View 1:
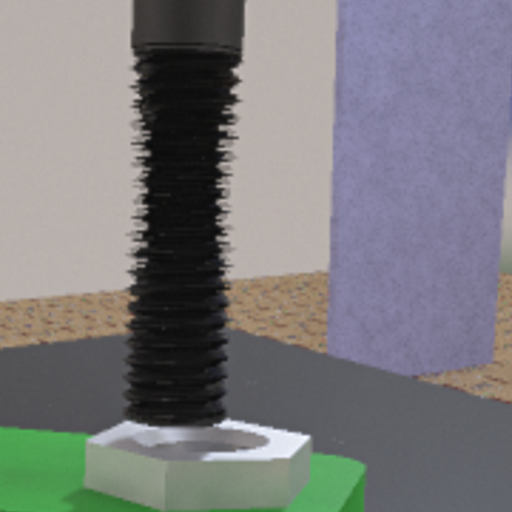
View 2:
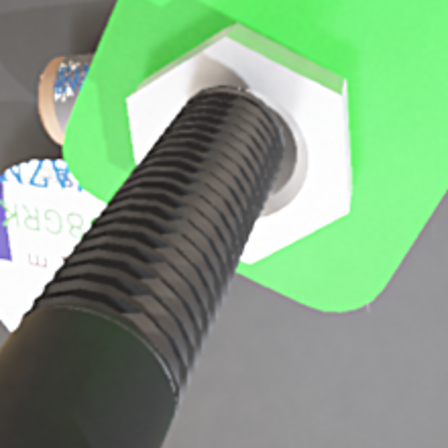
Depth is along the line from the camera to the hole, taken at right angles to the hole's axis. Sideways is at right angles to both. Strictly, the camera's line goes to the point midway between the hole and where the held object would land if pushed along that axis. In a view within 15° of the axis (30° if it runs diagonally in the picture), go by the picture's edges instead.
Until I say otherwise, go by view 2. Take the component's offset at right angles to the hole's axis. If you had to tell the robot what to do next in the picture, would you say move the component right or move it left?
I'd say move it right.
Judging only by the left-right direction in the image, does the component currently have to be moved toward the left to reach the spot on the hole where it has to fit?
No
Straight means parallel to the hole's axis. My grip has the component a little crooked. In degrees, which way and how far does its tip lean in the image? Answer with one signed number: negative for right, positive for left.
-2°
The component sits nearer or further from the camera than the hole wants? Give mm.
Nearer, 3.5 mm.
